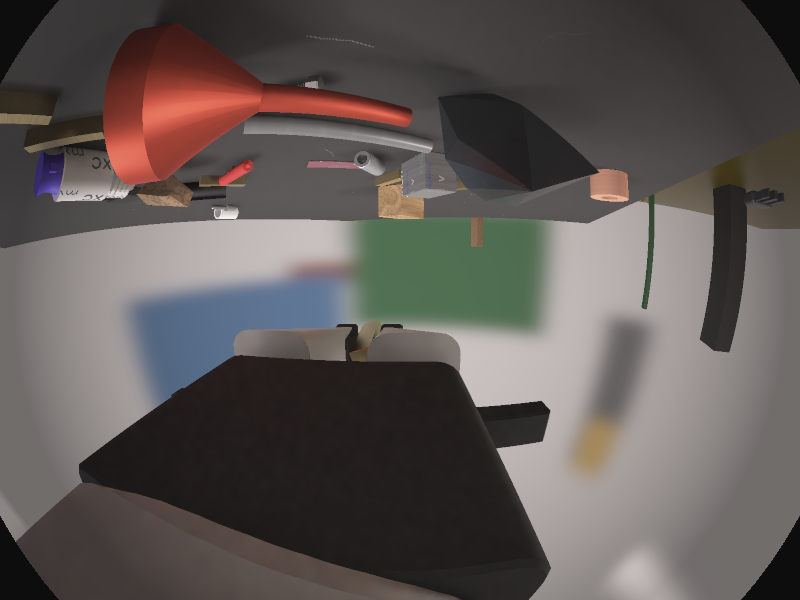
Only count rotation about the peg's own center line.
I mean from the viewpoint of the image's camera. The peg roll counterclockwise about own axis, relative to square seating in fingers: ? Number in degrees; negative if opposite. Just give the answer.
18
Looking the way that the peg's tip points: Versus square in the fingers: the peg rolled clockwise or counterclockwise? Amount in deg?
counterclockwise, 18°
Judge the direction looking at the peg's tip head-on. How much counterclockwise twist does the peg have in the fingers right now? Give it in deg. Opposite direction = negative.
-18
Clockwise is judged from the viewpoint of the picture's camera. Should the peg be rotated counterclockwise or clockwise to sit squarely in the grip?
clockwise
